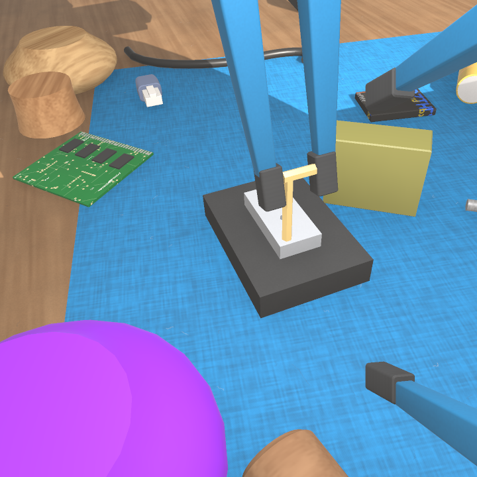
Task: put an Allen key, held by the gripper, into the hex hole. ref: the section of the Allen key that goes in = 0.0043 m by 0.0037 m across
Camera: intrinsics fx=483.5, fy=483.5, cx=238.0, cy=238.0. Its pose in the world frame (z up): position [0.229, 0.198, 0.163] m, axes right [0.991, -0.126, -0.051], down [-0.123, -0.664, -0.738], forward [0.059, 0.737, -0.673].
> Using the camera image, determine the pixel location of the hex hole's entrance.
(284, 217)

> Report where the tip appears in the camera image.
(286, 238)

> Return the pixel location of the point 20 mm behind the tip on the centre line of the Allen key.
(287, 198)

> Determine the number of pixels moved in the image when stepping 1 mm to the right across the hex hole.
2.2

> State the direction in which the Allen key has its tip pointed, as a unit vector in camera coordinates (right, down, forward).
[0.05, 0.74, 0.67]

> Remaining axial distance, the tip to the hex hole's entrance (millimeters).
11.4 mm

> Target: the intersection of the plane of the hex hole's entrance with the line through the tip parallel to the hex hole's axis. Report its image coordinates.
(286, 258)

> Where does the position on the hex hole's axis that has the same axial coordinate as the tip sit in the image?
(285, 197)

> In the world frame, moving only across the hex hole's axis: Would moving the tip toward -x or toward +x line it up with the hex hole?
+x

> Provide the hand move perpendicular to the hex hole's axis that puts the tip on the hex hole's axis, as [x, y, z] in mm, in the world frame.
[4.6, 26.3, 0.0]

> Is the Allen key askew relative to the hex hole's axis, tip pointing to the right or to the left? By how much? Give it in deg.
0°

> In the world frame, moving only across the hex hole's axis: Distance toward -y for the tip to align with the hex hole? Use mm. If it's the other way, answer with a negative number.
-26.3

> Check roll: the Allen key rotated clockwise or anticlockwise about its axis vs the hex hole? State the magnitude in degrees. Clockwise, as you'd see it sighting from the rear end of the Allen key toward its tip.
Unclear from this view: somewhere between 16° clockwise and 23° anticlockwise. I'd look again from closer, or from another side.

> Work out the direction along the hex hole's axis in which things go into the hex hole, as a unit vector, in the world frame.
[0.00, 0.00, -1.00]

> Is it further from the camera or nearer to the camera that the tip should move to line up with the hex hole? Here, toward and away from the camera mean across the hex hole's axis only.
Further
